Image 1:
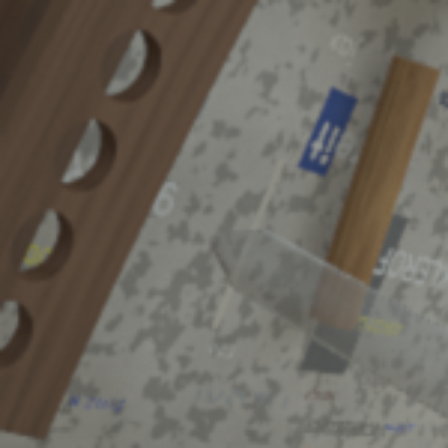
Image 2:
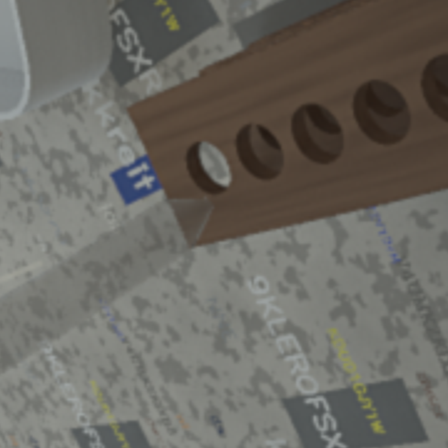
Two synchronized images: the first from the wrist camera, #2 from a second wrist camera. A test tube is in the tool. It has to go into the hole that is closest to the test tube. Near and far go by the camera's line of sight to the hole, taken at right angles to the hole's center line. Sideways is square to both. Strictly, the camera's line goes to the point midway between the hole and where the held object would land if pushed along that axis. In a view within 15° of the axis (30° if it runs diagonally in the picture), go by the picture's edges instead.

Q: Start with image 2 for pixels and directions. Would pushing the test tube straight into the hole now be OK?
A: Yes. It's lined up and straight, so guide it straight in.

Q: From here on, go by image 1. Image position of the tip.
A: x=215, y=239

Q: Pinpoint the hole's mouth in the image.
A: x=85, y=156

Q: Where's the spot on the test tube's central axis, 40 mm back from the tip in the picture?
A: x=425, y=361

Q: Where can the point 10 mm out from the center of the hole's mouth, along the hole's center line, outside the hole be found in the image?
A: x=120, y=178

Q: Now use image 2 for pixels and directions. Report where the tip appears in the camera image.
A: x=207, y=204

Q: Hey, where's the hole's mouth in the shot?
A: x=317, y=133

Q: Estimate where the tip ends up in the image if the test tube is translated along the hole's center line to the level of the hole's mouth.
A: x=318, y=131

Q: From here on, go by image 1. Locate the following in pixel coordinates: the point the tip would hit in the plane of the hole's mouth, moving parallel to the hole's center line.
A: x=85, y=159
